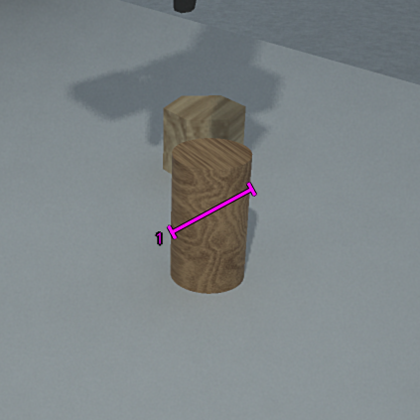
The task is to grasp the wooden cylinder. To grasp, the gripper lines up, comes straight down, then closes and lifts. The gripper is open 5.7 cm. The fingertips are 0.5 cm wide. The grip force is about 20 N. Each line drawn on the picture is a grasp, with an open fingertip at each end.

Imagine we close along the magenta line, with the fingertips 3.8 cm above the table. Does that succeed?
Yes.
